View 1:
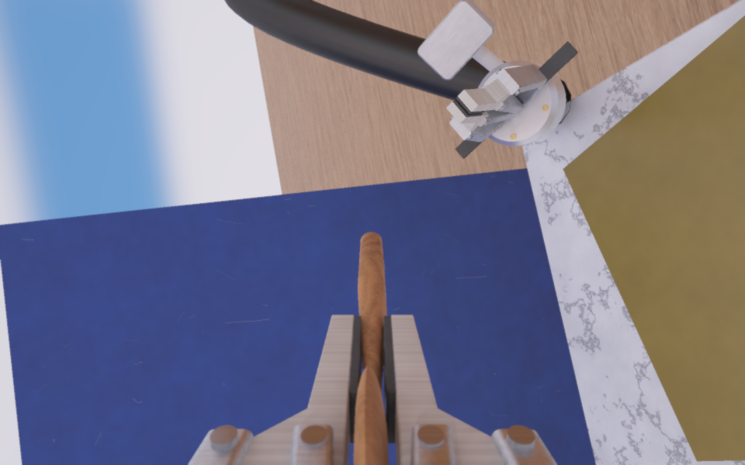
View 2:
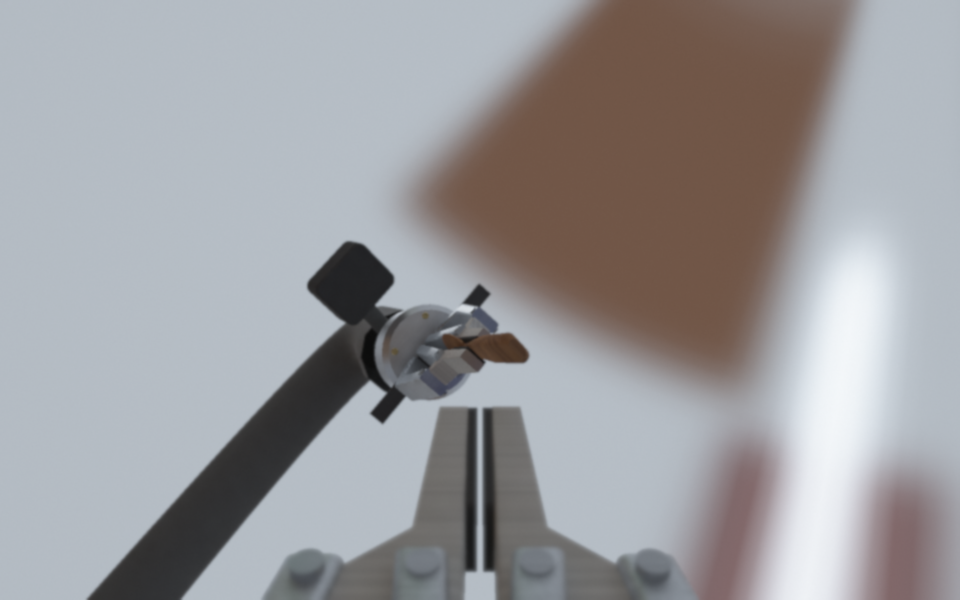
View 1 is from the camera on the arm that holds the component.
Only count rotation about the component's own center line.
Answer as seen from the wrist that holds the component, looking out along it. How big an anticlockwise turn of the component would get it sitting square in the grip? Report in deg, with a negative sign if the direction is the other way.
-5
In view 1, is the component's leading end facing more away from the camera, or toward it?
Away
